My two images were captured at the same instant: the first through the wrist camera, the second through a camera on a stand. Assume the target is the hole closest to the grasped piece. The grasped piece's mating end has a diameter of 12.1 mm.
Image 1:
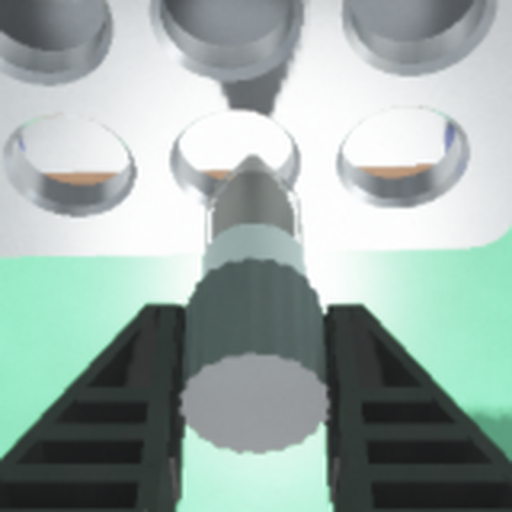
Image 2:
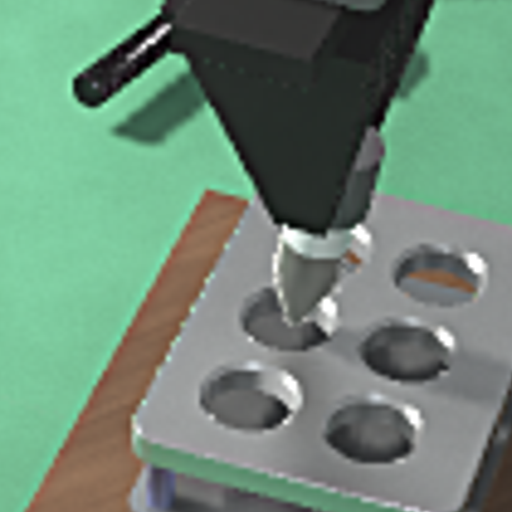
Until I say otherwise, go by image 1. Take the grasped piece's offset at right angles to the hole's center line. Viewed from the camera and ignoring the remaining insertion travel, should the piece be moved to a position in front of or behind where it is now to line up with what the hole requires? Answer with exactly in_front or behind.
behind
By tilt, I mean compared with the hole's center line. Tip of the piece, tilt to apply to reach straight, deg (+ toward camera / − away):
7°
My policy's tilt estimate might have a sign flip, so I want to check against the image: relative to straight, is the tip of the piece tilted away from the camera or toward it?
The tip is tilted away from the camera.
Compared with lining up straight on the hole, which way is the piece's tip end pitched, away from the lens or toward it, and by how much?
Away from the lens, 7°
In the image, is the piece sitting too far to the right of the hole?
Yes
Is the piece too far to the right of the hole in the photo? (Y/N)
Y
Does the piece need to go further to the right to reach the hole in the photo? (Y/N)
N
